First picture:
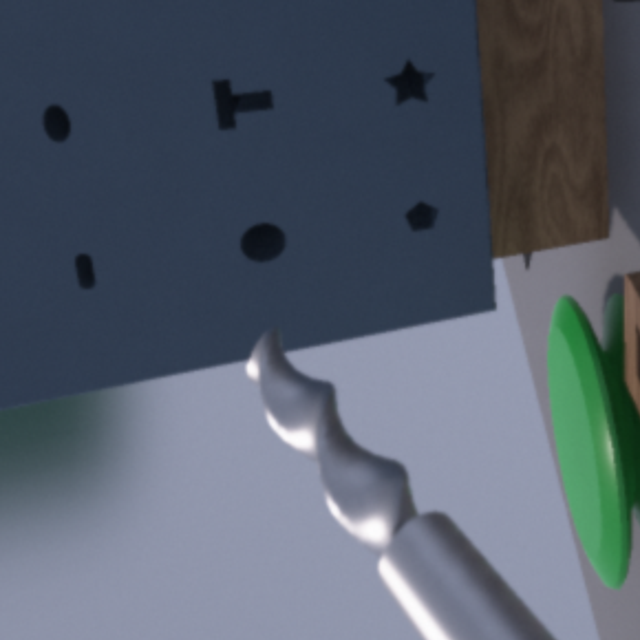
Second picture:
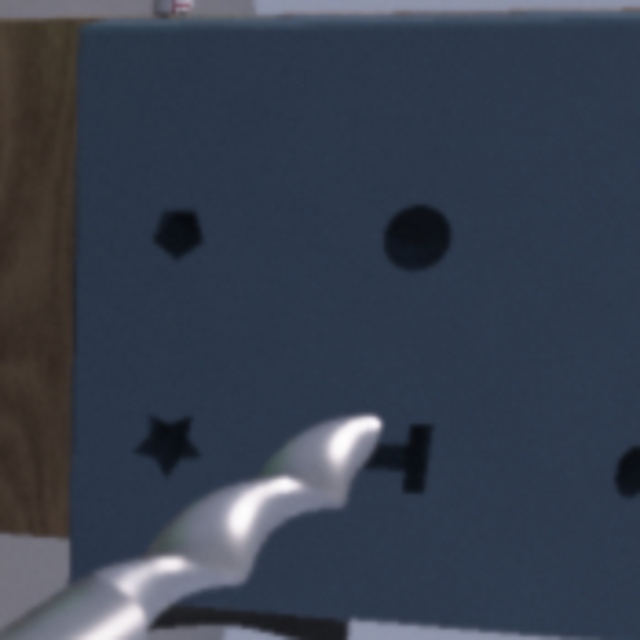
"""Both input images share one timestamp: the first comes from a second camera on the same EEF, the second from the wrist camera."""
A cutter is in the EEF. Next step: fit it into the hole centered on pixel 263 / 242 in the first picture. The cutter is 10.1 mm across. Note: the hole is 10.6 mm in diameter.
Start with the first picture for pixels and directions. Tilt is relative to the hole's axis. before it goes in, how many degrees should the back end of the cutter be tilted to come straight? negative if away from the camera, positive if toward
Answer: -8°
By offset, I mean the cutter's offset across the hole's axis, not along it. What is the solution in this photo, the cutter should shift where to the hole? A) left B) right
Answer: A
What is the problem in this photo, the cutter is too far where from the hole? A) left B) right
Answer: B
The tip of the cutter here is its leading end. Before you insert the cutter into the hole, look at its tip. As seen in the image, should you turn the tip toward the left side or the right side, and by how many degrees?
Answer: The right side, 21 degrees
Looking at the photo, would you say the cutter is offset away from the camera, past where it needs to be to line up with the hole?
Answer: No
